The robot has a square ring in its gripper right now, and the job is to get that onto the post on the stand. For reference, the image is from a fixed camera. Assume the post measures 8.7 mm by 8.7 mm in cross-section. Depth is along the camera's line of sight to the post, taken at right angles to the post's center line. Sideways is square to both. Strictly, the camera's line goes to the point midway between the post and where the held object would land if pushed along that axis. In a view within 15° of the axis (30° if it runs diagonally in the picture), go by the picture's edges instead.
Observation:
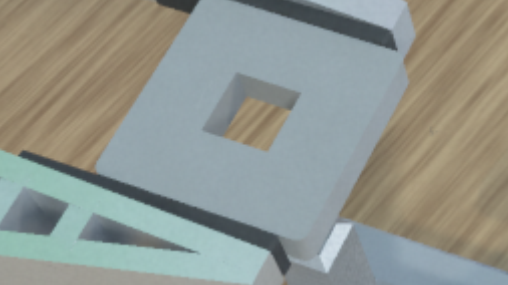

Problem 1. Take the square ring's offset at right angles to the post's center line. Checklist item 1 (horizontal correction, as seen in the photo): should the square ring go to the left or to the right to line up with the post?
Right

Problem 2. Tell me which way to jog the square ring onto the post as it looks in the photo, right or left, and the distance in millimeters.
Right, 0.6 millimeters
